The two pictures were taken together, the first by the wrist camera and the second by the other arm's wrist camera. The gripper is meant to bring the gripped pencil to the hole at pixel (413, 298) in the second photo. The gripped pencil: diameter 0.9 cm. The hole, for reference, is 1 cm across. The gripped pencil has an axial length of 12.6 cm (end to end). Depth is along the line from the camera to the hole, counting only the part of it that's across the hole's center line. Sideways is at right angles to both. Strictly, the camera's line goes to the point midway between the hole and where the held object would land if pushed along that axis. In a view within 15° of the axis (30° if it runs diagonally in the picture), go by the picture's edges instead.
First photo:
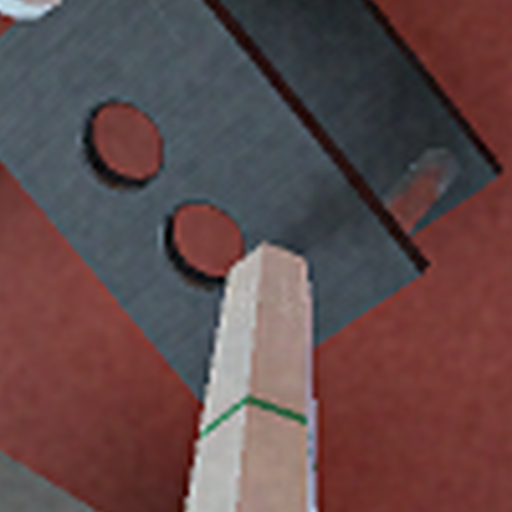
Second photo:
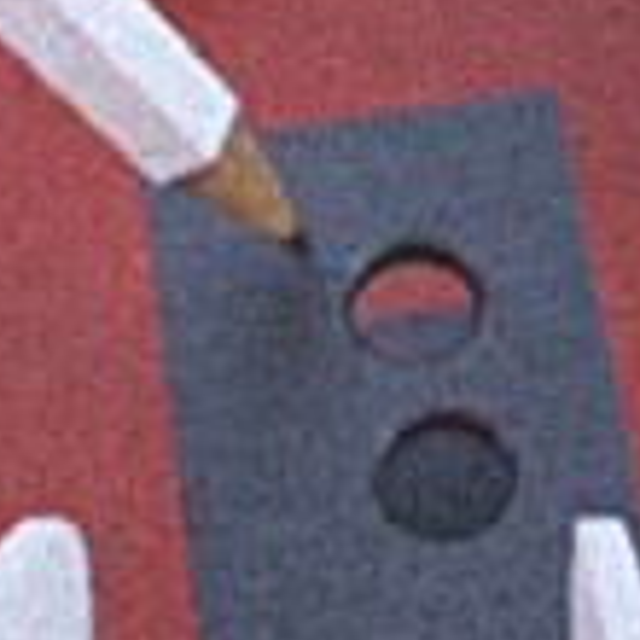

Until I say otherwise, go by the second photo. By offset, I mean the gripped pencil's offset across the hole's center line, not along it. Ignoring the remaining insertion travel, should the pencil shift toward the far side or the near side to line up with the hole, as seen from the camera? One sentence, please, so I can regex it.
It should shift toward the near side.
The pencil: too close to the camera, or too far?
Too far
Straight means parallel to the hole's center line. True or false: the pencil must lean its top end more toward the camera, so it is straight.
True
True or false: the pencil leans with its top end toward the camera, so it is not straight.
False
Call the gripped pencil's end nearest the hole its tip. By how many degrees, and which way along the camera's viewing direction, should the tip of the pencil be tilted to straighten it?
5° away from the camera
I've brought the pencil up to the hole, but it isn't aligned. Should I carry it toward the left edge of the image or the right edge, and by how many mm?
The right edge, 7.4 mm
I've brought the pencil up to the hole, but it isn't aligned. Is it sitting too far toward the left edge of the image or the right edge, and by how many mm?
The left edge, 7.4 mm
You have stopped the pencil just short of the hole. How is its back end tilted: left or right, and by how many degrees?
Left, 22°
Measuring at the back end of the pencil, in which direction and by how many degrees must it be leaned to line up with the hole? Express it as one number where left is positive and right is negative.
-22°
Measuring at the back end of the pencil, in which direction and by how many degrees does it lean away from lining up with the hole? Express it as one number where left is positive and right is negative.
+22°
